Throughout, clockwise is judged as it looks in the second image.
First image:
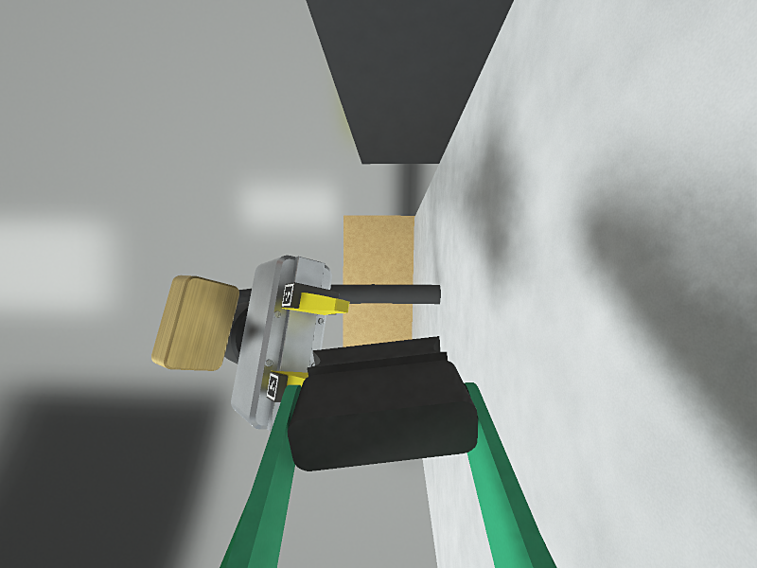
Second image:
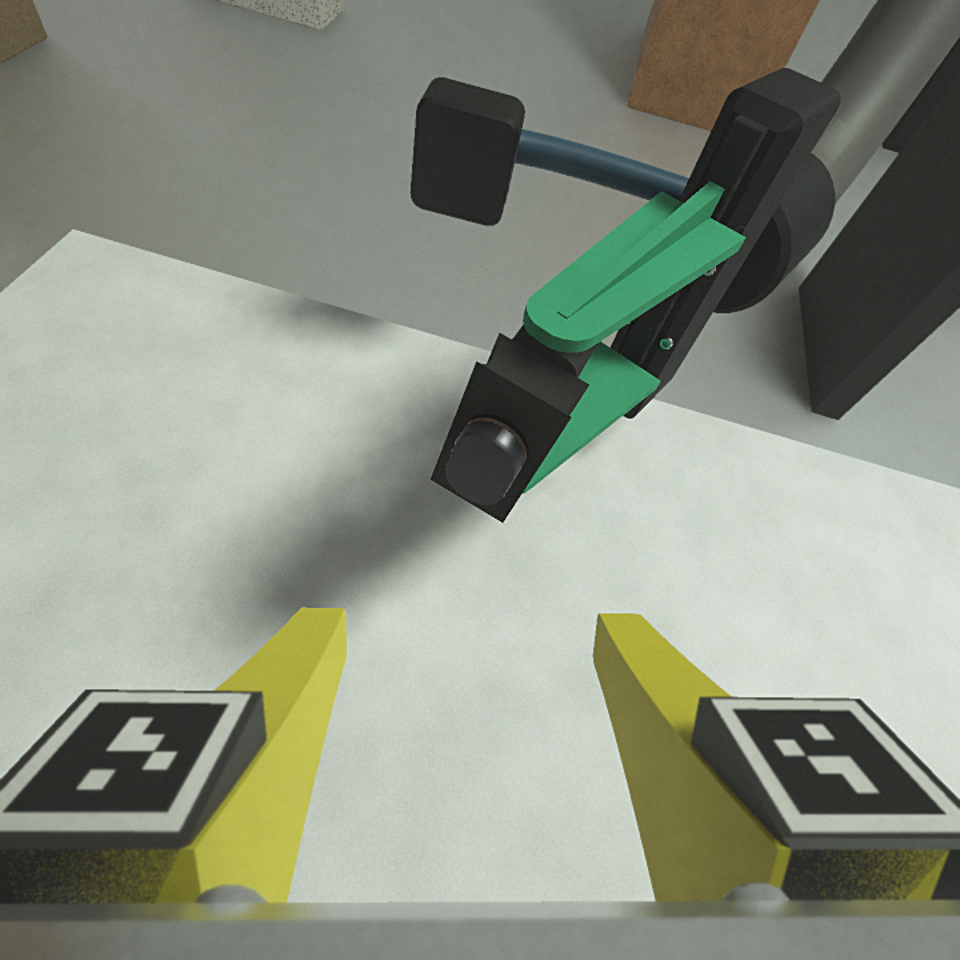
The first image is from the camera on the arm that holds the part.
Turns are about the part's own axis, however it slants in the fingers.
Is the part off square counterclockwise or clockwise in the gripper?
clockwise
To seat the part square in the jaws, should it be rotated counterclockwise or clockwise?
counterclockwise
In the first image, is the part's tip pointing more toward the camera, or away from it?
away
